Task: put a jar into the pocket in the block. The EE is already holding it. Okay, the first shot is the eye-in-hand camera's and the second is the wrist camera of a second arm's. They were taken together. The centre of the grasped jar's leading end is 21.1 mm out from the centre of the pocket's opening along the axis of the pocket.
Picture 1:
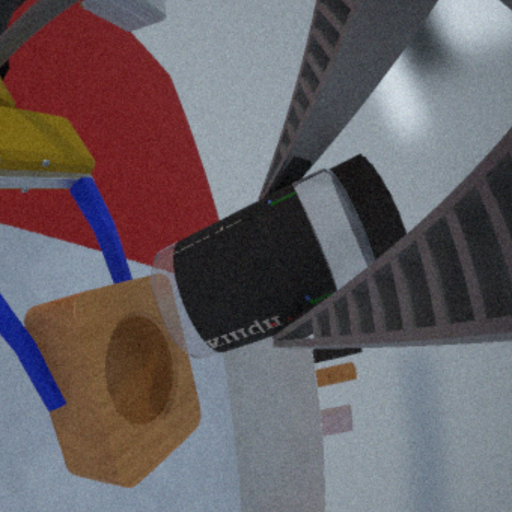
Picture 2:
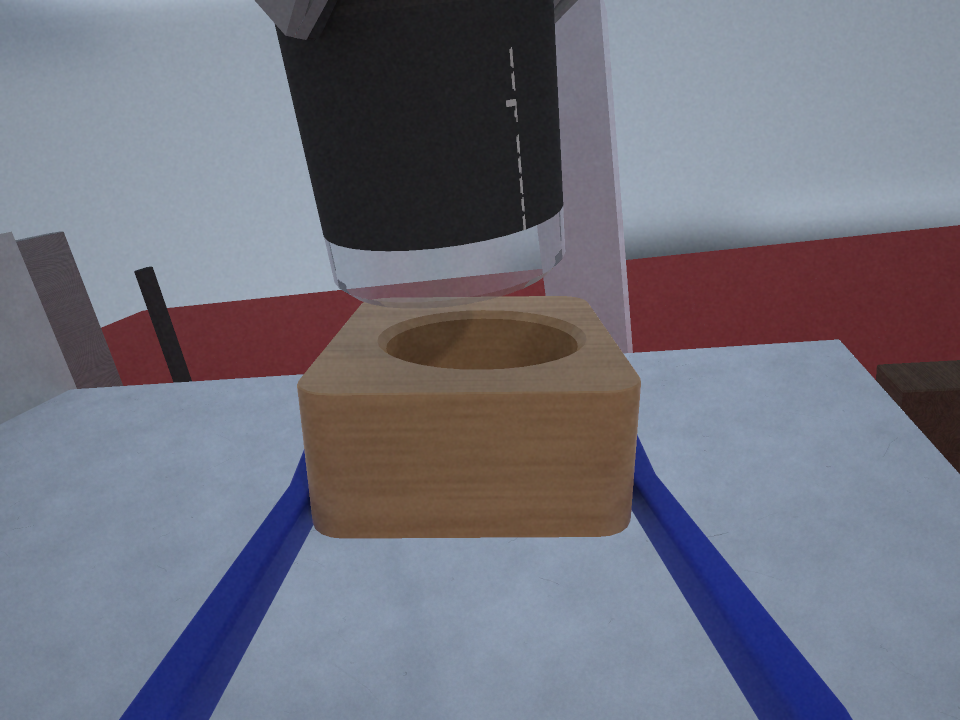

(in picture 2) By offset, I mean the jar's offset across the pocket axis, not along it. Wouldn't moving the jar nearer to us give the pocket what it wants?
No
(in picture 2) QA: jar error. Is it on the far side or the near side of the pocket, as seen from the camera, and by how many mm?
Near side, 23.6 mm
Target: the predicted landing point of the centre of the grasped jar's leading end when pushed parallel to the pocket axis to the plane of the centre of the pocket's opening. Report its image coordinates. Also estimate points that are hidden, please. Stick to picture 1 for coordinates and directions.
(140, 313)
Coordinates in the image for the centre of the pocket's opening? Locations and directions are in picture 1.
(146, 369)
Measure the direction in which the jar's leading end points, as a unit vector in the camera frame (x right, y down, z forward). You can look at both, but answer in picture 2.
[0.11, 0.88, 0.45]
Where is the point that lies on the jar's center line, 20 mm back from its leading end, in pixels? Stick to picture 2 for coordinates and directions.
(436, 165)
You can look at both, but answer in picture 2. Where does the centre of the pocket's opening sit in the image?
(481, 335)
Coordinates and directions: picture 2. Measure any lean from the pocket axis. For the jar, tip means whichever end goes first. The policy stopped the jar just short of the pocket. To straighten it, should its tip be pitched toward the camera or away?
Its tip should be pitched toward the camera.
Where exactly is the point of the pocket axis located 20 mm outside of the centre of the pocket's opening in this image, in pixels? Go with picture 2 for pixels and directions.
(480, 254)
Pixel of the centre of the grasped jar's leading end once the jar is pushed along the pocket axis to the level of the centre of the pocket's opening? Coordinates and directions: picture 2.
(453, 366)
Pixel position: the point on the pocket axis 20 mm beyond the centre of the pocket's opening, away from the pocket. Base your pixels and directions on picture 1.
(186, 366)
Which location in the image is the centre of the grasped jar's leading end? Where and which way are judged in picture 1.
(182, 304)
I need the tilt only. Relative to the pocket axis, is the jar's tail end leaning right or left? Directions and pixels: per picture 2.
left
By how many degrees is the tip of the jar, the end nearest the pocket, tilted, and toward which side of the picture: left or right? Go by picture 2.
5.8° to the right
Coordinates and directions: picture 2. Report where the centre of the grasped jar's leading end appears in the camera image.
(450, 267)
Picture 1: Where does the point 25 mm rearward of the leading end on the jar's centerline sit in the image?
(238, 281)
